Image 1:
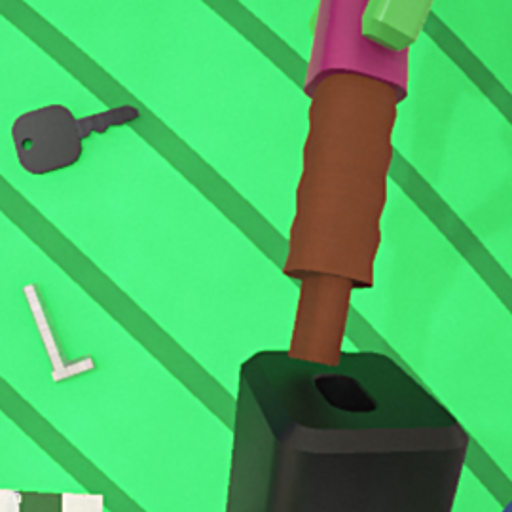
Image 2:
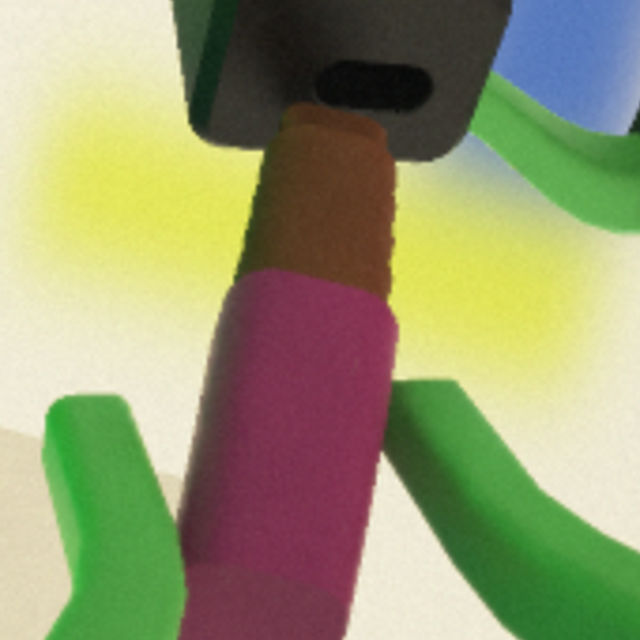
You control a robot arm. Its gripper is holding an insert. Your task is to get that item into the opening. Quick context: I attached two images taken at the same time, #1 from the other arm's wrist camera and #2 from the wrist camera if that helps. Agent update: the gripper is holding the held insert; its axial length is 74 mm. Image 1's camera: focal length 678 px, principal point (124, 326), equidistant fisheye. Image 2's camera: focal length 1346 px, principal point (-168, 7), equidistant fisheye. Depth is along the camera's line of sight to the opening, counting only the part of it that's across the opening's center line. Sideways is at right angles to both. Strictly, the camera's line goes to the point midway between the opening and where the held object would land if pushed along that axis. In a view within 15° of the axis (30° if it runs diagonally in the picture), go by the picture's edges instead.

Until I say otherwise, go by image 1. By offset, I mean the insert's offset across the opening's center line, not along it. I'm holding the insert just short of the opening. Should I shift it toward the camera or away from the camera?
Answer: I should shift it toward the camera.
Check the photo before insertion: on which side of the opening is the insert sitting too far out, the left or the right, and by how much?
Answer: The left, 5.2 mm
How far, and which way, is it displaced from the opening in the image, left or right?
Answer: 5.2 mm left
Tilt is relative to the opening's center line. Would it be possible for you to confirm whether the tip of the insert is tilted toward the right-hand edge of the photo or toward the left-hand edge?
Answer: It is tilted toward the left-hand edge.
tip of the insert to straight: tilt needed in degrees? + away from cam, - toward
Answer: +19°
